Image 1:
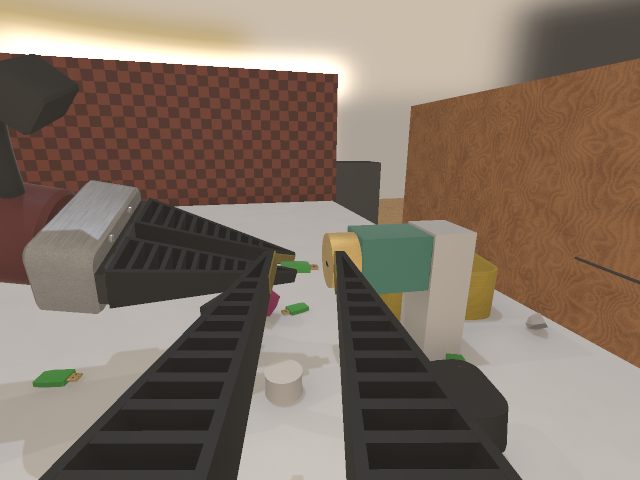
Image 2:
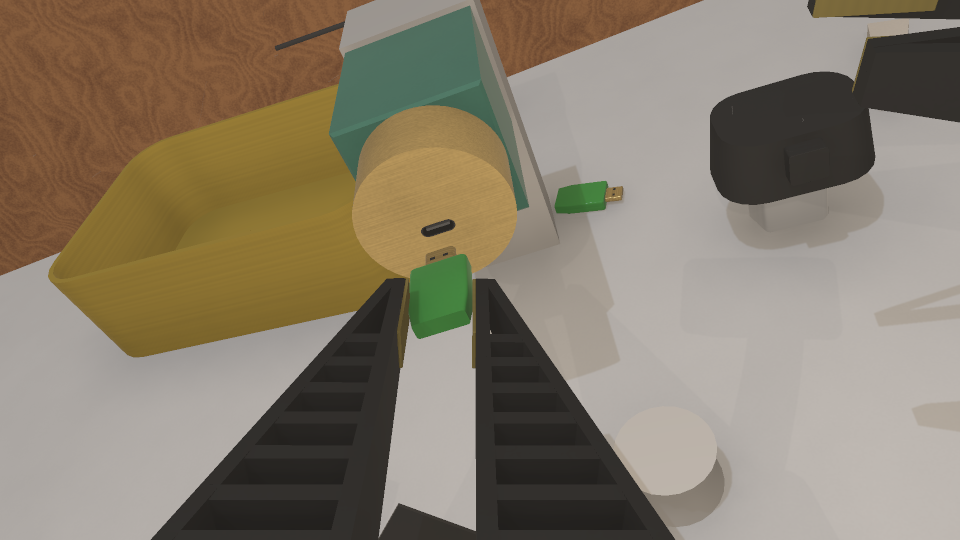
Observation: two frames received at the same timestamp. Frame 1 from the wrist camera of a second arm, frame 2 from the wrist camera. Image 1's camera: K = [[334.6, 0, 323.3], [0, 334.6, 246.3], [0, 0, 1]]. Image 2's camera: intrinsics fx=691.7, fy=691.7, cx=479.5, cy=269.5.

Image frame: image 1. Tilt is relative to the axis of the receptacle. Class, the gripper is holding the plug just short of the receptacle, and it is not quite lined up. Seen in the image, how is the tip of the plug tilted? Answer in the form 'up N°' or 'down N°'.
down 4°

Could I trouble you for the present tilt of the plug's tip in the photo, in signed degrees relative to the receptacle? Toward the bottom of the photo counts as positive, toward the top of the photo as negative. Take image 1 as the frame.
+4°

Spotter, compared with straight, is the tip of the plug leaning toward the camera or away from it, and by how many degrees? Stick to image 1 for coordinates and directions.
Away from the camera, 2°

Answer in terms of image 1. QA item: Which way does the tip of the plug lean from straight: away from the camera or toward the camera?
The tip leans 2° away from the camera.

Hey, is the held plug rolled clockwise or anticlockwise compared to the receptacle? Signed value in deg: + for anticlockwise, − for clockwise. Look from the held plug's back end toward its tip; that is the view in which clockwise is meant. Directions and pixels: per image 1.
0

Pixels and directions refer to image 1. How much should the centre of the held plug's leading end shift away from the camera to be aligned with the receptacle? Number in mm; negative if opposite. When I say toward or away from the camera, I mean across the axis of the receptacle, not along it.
-1

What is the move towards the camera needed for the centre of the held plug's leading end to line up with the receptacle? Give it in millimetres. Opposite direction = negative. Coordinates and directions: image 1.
1

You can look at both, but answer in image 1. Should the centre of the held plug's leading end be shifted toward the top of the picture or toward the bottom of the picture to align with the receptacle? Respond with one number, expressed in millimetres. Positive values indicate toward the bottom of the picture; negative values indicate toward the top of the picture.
-2

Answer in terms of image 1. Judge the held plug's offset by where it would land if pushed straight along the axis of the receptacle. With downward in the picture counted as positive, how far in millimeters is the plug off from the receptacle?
+2 mm

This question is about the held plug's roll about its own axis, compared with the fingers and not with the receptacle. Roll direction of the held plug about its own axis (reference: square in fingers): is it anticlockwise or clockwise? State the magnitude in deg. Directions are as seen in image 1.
20° anticlockwise
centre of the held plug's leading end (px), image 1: (317, 267)
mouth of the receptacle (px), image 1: (327, 263)
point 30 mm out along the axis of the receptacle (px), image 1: (289, 266)
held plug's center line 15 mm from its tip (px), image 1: (298, 267)
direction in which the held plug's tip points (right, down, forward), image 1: [0.97, 0.02, 0.22]
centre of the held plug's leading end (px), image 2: (440, 252)
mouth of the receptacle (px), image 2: (438, 228)
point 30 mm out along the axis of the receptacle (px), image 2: (440, 305)
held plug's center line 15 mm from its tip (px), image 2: (440, 287)
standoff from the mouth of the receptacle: 7 mm
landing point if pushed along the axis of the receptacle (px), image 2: (440, 235)
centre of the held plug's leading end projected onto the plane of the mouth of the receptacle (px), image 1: (326, 266)
